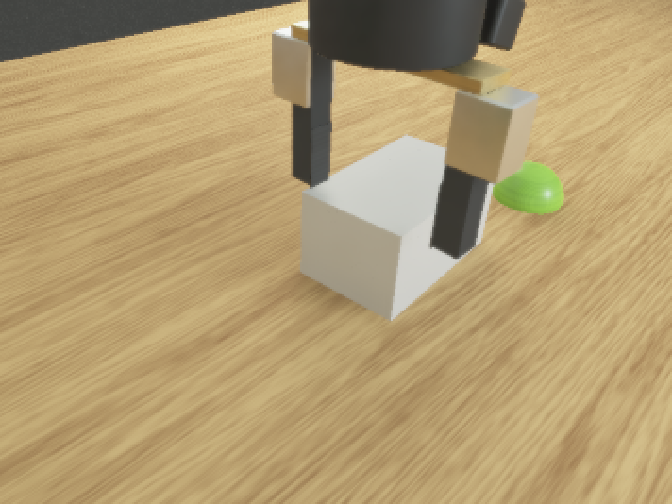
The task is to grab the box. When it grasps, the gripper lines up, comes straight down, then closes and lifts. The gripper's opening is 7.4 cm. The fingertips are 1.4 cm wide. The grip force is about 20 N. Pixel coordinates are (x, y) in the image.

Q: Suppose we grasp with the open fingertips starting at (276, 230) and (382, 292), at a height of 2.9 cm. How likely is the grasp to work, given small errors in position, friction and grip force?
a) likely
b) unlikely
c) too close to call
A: b
